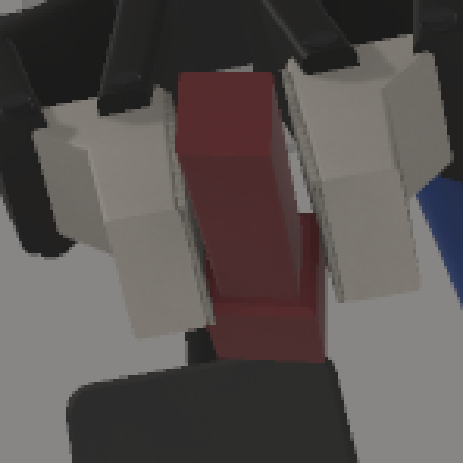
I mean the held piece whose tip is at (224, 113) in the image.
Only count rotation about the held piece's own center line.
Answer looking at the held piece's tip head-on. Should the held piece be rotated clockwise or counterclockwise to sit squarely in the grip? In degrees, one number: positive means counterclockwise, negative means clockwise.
+13
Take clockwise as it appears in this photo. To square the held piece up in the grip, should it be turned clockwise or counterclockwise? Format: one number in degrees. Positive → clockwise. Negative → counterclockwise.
-13
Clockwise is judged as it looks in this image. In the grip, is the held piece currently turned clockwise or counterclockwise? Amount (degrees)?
13° clockwise
